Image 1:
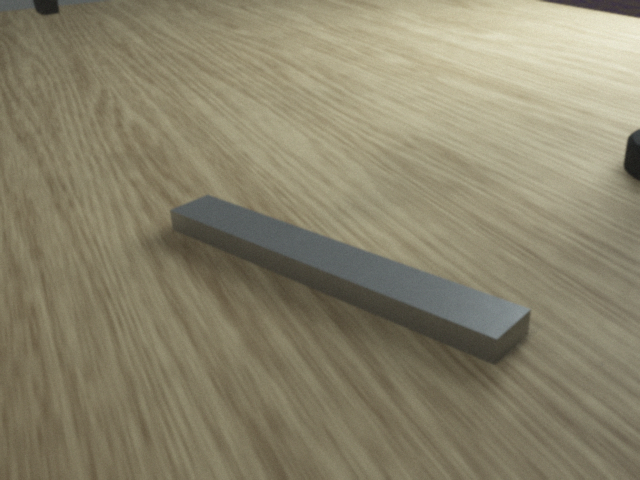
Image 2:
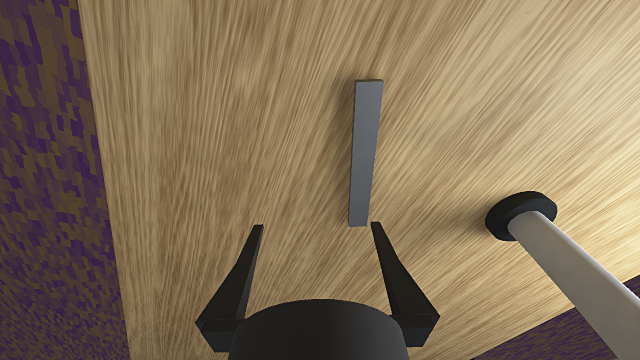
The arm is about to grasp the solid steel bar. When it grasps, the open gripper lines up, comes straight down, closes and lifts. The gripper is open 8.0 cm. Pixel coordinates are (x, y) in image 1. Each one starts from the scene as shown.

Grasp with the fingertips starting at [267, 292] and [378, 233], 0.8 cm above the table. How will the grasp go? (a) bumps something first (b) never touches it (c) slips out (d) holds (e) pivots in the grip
d

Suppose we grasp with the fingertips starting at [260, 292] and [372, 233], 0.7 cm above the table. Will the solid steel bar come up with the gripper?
Yes.

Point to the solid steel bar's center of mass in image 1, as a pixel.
[323, 263]

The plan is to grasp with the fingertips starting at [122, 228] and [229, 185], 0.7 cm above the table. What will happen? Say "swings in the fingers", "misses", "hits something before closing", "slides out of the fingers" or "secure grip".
misses

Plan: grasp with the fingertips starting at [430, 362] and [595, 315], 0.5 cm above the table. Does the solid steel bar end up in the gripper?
No.

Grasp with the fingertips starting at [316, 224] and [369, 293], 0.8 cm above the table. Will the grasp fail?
Yes

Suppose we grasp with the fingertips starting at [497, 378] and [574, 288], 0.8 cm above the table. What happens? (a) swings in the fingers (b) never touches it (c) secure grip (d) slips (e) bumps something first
b

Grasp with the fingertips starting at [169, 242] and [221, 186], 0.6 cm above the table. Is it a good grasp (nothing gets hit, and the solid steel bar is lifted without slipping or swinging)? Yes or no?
No

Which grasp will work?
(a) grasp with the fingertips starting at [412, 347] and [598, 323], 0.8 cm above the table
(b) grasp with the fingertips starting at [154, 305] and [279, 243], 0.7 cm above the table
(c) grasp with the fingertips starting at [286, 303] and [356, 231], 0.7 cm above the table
(c)

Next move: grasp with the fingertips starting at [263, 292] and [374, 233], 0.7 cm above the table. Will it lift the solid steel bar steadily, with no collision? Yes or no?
Yes
